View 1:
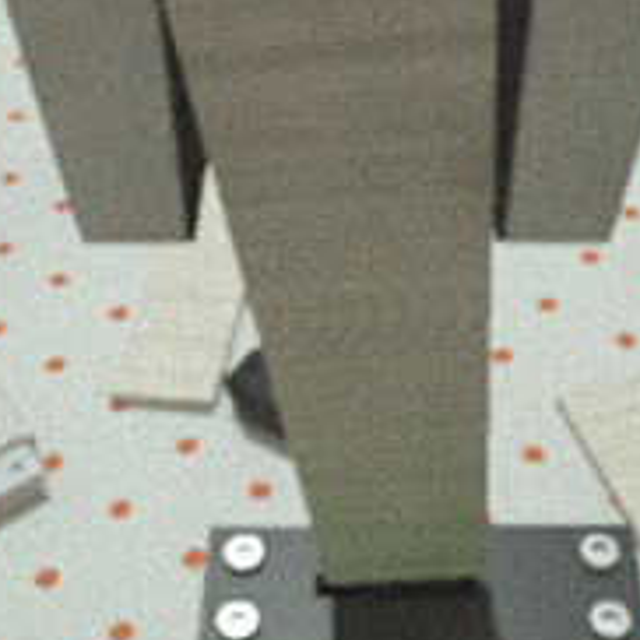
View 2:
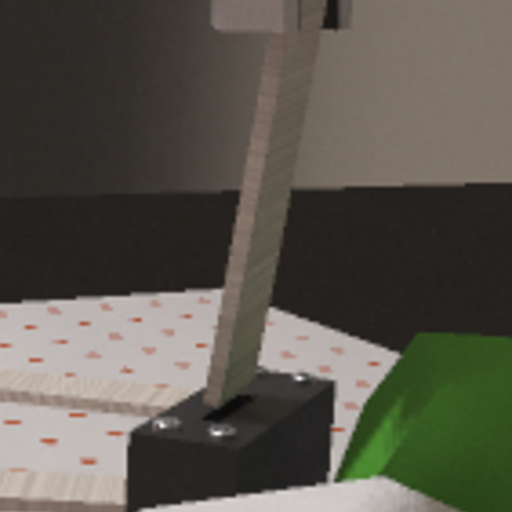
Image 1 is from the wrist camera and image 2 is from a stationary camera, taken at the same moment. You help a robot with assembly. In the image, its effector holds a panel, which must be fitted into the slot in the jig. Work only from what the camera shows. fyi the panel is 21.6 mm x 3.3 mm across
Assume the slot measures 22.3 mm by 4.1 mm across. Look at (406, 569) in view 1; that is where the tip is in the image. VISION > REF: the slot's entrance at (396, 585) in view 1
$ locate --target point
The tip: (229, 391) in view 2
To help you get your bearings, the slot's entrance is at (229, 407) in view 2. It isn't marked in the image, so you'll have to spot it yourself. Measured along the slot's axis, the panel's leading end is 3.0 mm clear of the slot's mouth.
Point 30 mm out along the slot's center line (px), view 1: (396, 448)
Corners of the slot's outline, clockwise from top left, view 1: (315, 572), (477, 572), (479, 598), (314, 598)
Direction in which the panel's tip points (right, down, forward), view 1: [0.10, 0.54, 0.83]
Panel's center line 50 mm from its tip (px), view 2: (275, 142)
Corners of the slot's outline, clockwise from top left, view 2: (199, 419), (239, 394), (258, 396), (219, 422)
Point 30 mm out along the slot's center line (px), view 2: (239, 255)
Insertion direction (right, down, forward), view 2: [-0.09, 0.97, 0.23]
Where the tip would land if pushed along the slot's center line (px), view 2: (228, 405)
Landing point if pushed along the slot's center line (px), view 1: (406, 581)
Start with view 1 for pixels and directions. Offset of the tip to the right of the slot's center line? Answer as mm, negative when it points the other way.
+1.3
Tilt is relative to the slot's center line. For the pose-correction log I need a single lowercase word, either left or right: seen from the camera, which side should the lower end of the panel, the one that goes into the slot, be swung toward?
left
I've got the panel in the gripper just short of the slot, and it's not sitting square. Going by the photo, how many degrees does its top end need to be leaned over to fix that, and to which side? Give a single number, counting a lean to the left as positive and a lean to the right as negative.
-3°
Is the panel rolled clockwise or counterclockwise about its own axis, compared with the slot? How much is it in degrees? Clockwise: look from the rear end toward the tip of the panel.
Counterclockwise, 1°
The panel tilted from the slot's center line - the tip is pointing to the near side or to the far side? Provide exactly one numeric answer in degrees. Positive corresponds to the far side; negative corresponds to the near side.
+8
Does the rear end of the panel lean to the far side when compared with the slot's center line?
No
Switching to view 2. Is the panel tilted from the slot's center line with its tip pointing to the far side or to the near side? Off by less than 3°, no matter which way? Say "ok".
Far side
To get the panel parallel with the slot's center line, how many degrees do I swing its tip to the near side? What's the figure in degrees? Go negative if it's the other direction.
+6
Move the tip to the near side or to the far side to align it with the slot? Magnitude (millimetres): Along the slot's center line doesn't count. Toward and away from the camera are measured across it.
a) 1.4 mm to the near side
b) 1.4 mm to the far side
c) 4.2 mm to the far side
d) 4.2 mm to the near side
a
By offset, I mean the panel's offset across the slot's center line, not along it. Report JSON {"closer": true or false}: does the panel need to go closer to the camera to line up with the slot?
{"closer": true}
